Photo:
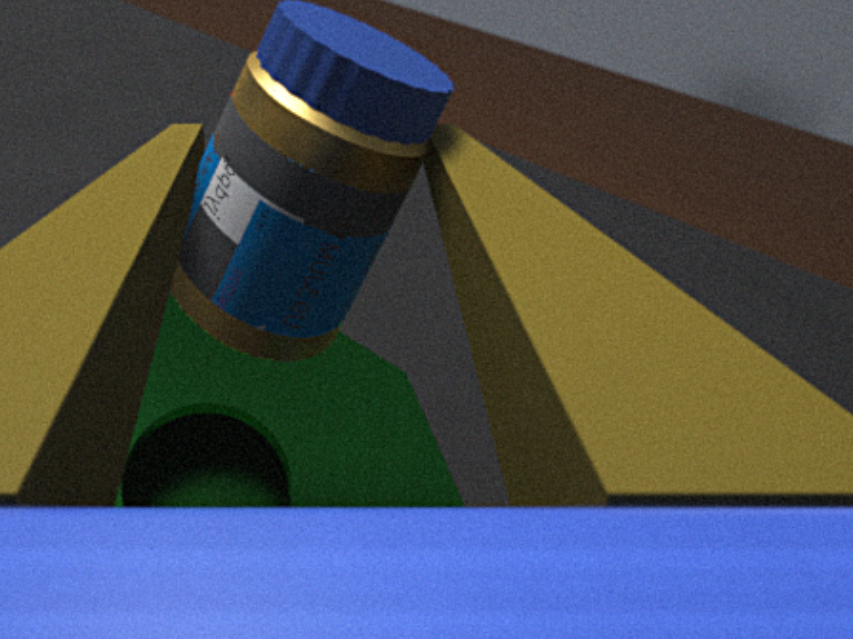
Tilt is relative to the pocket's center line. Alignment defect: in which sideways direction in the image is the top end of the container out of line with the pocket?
Right

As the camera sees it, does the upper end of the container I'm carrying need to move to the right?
No

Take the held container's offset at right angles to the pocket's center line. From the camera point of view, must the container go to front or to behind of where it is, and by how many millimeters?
To behind, 13.6 mm

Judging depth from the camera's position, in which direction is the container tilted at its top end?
Away from the camera's position

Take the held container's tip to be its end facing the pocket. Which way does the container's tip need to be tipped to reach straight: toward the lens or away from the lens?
Away from the lens, by 3°.

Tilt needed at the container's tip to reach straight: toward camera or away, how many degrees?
Away, 3°
